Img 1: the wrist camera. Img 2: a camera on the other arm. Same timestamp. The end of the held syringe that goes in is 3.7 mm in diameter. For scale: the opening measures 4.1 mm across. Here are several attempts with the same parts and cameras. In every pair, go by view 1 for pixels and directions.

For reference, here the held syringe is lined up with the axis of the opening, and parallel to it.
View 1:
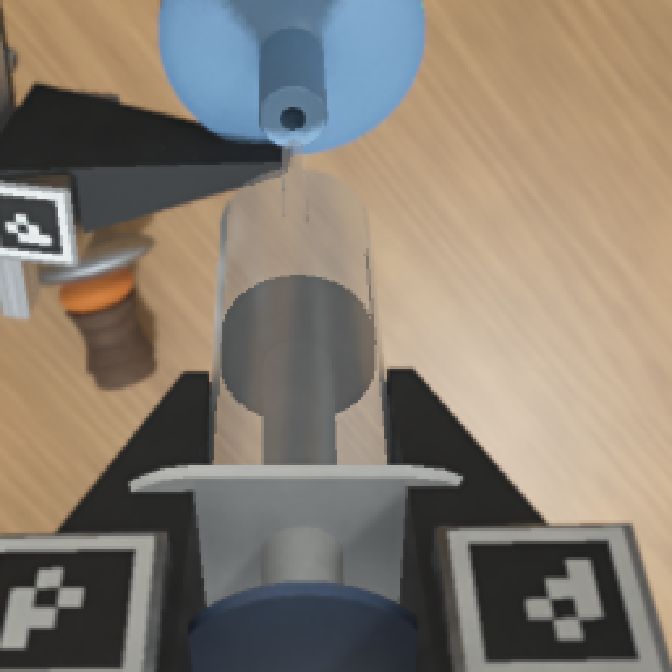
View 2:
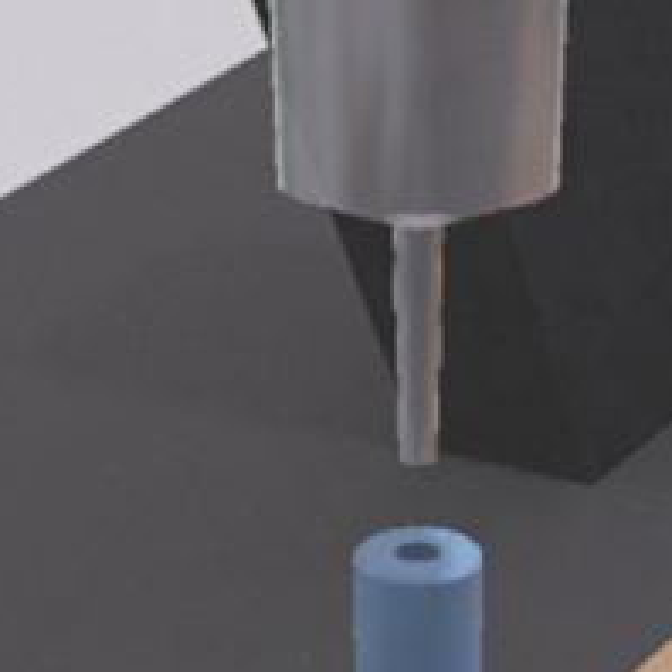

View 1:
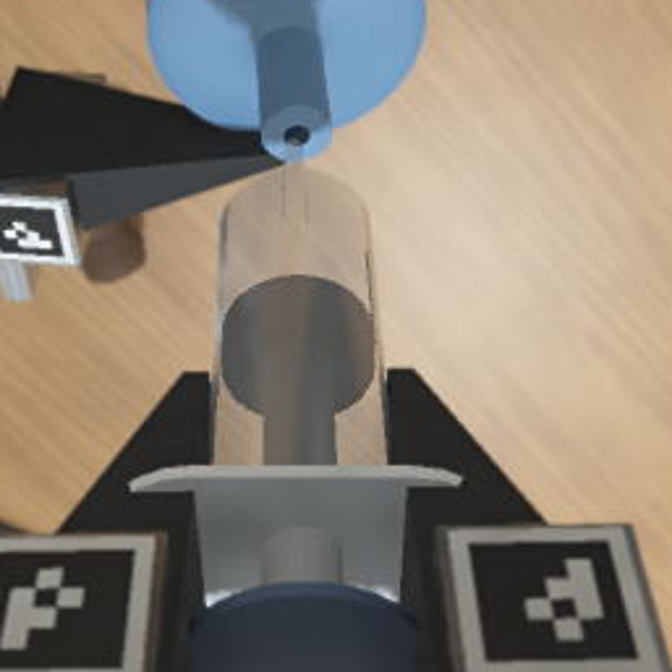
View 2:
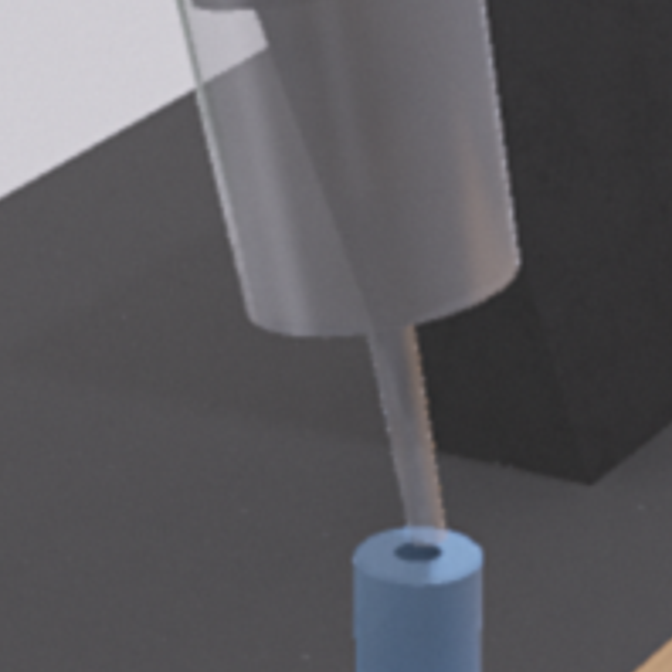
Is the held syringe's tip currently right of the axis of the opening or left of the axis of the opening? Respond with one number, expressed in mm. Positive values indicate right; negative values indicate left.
-0.7
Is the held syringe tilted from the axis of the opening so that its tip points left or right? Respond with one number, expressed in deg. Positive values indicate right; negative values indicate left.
2
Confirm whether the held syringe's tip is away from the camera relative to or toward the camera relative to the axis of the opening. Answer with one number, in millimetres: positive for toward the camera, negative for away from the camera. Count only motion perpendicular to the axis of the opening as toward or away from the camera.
-0.8
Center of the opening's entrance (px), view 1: [297, 136]

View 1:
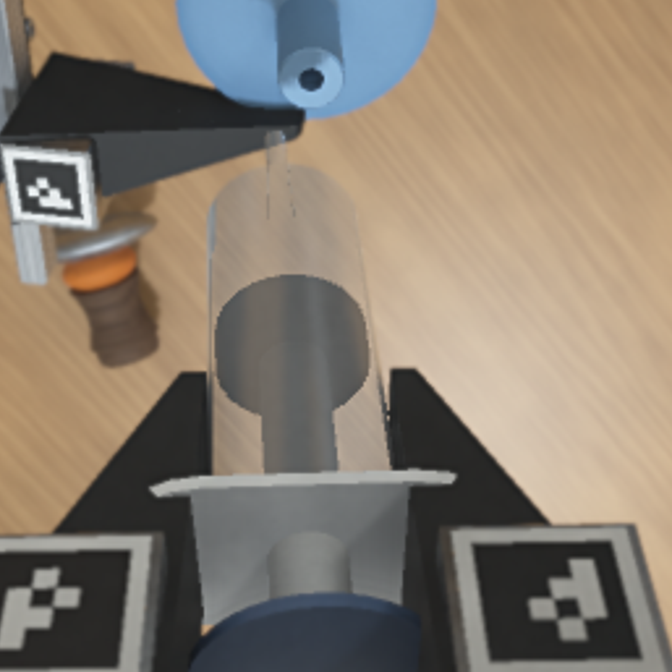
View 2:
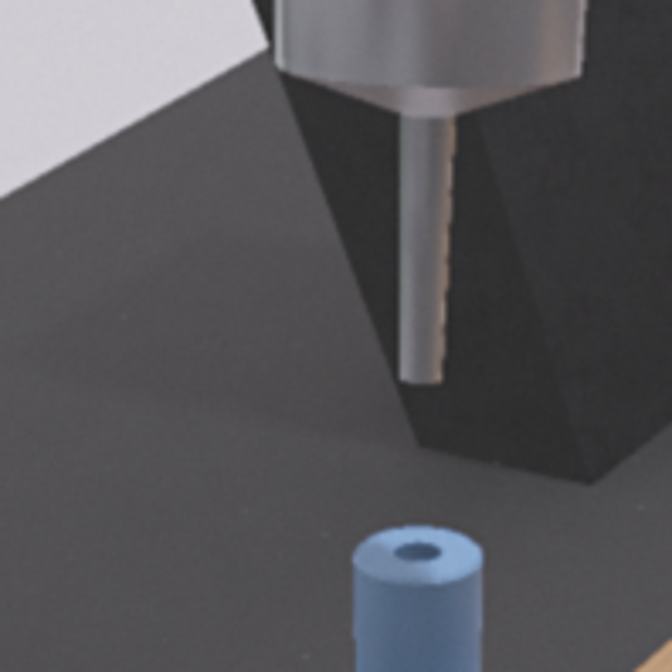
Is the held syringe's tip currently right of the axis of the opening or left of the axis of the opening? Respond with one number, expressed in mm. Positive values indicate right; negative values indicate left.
-6.0
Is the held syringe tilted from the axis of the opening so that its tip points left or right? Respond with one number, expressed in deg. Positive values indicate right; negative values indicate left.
-2
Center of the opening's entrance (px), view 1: [311, 80]

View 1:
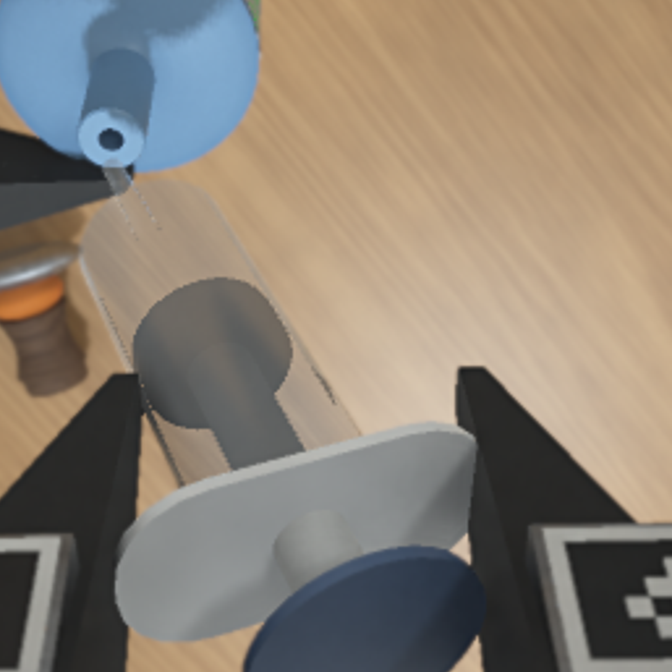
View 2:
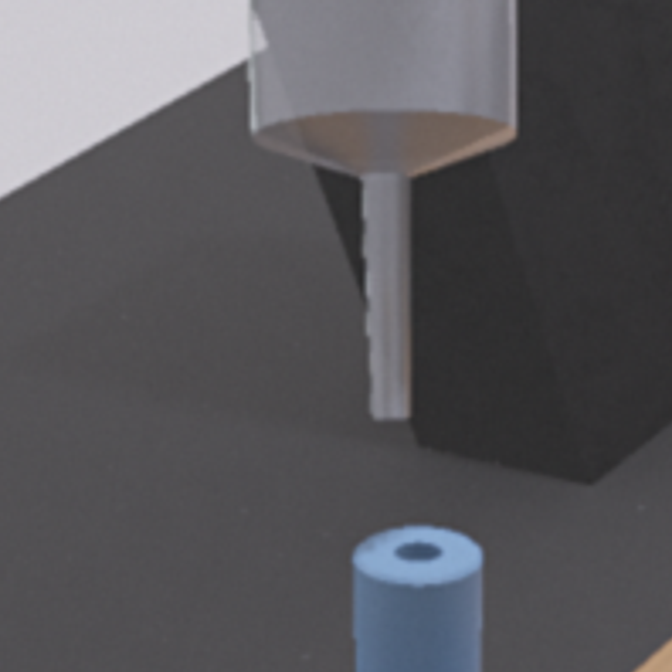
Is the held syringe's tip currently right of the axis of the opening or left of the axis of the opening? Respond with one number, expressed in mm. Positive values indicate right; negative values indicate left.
0.9
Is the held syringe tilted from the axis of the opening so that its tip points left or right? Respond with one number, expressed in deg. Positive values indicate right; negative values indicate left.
-20
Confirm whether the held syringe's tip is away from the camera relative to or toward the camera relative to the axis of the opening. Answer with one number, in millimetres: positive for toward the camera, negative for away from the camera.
2.5
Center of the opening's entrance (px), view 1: [111, 139]
